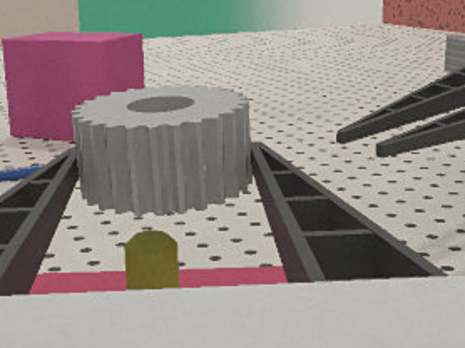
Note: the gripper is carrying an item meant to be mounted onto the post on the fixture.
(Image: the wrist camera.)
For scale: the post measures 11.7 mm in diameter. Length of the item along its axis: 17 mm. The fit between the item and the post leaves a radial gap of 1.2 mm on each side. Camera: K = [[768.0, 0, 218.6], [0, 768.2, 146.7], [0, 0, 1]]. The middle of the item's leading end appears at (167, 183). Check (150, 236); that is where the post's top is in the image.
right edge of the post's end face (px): (168, 235)
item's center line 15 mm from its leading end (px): (161, 115)
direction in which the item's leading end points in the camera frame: [0.06, 0.96, 0.29]
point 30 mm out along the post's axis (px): (143, 99)
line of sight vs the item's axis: 71 degrees
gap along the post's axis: 12 mm
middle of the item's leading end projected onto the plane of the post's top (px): (169, 236)
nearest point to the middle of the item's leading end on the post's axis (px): (147, 183)
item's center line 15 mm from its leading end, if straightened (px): (164, 114)

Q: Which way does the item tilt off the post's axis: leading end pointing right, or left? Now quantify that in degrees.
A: right, 2 degrees

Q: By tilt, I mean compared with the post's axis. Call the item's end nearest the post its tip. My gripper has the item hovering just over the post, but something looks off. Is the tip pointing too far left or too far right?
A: Too far right.

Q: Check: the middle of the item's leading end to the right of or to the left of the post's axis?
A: right

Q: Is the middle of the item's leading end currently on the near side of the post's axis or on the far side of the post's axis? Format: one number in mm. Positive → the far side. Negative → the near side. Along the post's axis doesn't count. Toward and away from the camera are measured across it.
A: -1

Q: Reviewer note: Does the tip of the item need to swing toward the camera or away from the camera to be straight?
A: The tip needs to swing 3° toward the camera.

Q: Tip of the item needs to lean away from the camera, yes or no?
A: No
